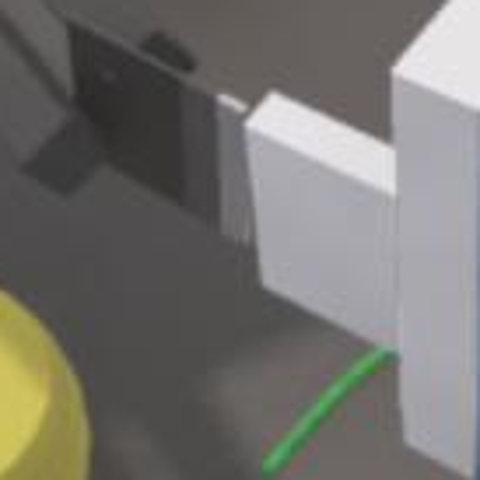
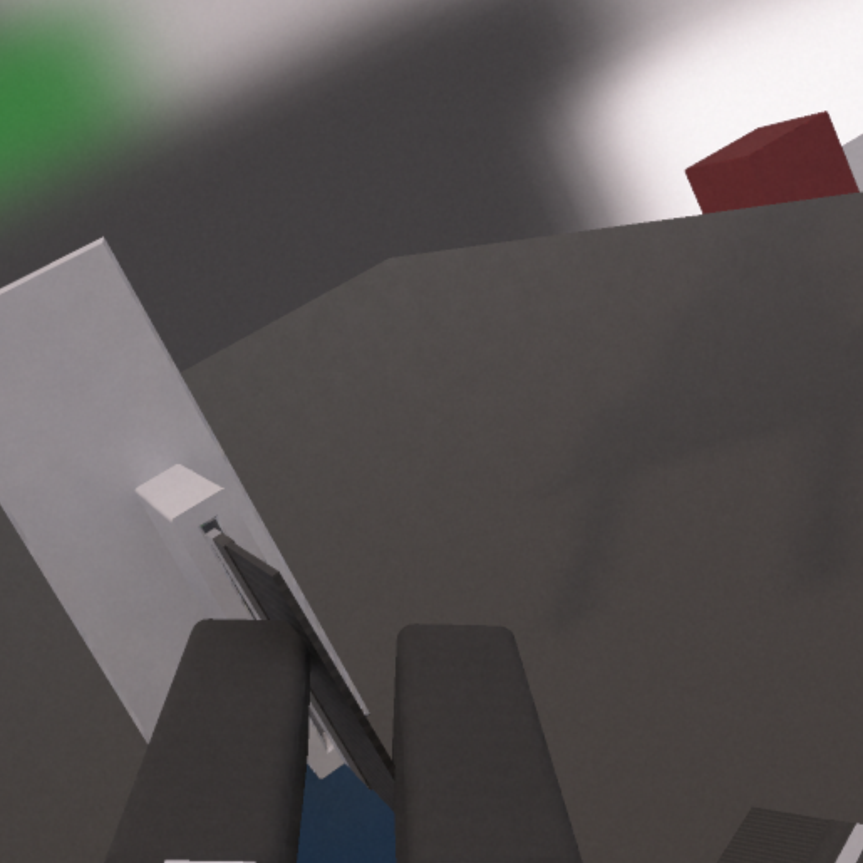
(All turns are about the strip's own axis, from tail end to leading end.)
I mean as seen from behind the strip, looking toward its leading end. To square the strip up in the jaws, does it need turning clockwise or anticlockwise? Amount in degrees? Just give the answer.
33° clockwise
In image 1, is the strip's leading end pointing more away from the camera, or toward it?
toward
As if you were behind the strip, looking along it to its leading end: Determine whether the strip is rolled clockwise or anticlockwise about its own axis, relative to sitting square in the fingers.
anticlockwise
